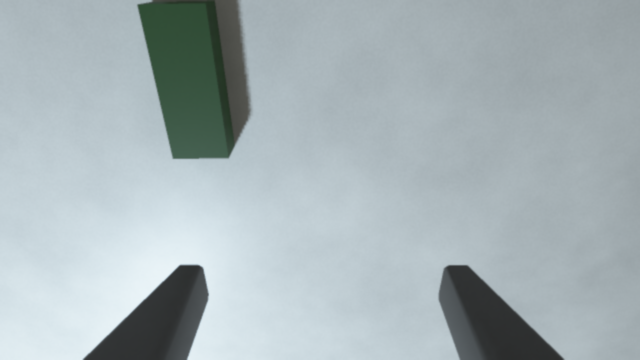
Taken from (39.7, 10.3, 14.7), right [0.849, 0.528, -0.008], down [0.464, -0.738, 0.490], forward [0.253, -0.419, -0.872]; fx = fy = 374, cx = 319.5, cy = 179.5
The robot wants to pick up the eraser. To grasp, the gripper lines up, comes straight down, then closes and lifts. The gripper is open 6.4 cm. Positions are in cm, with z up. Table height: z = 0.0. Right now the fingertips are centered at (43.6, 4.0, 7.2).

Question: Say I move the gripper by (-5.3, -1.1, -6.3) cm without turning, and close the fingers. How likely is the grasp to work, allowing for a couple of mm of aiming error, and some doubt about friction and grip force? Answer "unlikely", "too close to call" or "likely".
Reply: too close to call

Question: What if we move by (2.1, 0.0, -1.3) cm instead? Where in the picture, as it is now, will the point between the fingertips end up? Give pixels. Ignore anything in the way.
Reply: (380, 278)

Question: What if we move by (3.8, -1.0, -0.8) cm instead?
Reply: (404, 330)
